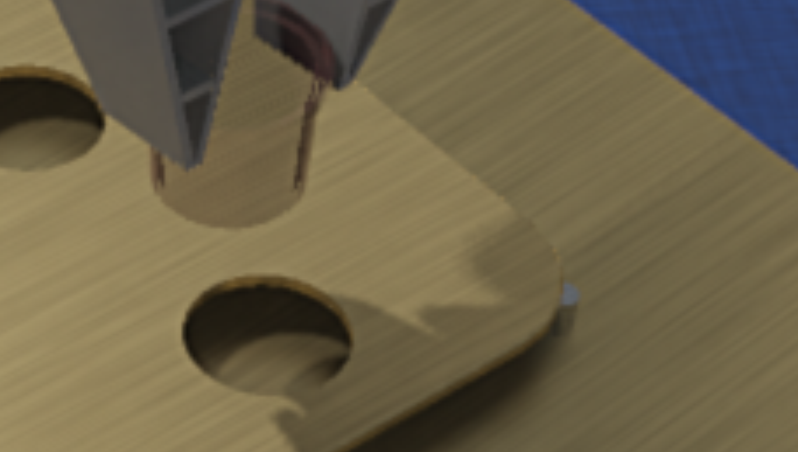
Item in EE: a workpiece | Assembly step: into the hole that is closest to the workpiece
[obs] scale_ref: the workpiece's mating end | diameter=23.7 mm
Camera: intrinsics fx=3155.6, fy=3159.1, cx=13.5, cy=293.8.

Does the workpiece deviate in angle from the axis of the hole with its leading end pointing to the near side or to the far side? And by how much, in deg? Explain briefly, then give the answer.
If it were straight, the workpiece would be seen about 48° from end-on
It's seen about 44° from end-on
Its tail end leans 48 - 44 = 4° to the near side, so its leading end points to the far side
Answer: 4° to the far side

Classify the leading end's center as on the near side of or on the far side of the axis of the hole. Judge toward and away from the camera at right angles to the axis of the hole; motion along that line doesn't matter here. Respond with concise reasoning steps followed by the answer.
Leading end at [228, 170], hole at [267, 334]
Gap along the axis ≈ 26.0 mm
Pushed straight in, it lands at [219, 294]
Its miss has a component of 35.1 px to the far side
Scale that way ≈ 4.58 px/mm
Offset = 35.1 / 4.58 = 7.7 mm
Answer: far side
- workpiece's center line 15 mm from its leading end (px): [232, 99]
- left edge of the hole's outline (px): [182, 326]
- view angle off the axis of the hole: 45°
